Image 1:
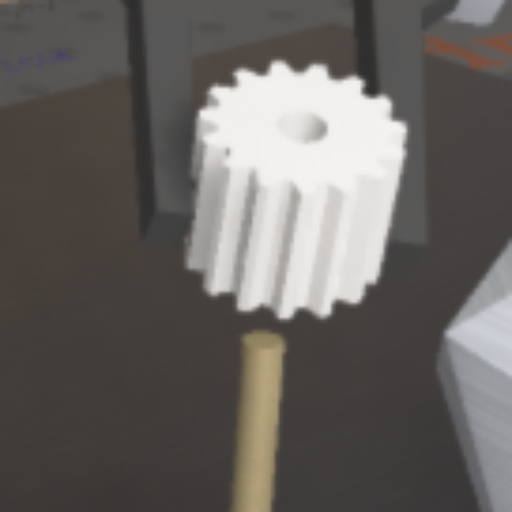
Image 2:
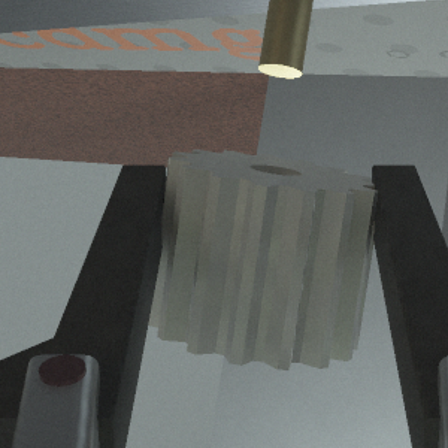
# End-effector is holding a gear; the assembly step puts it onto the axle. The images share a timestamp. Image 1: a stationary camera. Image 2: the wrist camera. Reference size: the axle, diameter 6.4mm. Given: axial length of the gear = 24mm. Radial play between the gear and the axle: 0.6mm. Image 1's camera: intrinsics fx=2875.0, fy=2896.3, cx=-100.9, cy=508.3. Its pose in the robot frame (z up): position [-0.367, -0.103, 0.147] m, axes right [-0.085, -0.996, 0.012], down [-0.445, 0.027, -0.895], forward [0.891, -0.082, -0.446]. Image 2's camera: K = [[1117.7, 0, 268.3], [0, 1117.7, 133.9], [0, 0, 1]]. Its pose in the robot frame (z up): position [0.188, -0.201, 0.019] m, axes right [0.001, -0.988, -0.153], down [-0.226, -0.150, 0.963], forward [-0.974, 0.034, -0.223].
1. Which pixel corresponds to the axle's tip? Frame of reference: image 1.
[263, 340]
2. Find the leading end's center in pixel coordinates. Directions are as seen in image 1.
[280, 251]
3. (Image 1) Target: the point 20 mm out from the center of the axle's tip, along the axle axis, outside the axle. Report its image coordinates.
[272, 217]
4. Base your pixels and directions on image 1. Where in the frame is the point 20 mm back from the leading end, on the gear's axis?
[299, 147]
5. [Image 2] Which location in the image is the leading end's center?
[275, 170]
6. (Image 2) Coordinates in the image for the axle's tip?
[280, 71]
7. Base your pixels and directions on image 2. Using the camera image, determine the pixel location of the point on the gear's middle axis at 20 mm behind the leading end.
[255, 307]
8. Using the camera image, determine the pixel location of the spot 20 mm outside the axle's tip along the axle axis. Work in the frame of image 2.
[258, 207]
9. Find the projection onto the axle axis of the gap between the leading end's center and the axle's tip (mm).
14.4 mm
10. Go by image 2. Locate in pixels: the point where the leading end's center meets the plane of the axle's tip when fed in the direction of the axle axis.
[291, 72]
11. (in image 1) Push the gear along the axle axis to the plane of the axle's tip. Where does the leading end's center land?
[273, 339]
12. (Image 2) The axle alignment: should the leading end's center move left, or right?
Left
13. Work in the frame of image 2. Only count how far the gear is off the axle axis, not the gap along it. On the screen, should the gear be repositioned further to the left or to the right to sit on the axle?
It should be repositioned further to the left.
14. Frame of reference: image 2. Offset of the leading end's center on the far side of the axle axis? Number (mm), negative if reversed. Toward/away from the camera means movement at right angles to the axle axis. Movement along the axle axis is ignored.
-0.1
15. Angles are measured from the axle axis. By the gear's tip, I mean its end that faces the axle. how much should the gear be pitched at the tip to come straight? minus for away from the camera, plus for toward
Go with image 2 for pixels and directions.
-20°
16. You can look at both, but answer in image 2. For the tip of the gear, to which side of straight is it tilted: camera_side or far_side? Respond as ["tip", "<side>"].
["tip", "camera_side"]
